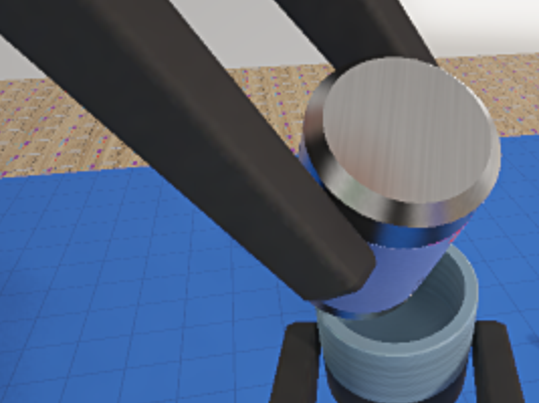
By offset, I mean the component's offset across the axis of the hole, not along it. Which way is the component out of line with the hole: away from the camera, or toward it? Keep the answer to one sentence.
It is out of line toward the camera.
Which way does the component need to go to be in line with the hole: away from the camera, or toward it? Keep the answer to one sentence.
It needs to go away from the camera.
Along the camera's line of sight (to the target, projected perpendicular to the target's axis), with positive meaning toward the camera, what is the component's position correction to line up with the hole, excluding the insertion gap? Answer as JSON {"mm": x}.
{"mm": -2}
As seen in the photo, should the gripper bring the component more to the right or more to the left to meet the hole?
It should bring it more to the right.
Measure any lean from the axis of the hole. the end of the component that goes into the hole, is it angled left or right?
left
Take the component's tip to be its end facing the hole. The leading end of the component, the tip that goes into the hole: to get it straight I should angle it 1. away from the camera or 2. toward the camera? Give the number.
2
